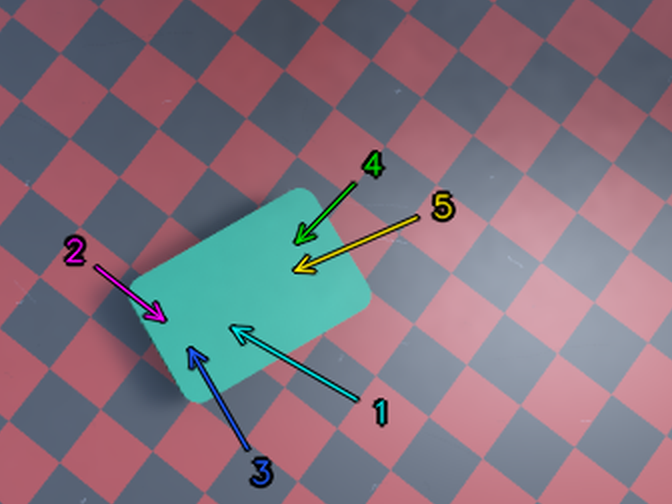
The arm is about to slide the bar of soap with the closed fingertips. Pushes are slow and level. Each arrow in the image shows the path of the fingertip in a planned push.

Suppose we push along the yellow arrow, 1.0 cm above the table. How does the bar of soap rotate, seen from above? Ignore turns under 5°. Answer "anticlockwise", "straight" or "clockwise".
straight
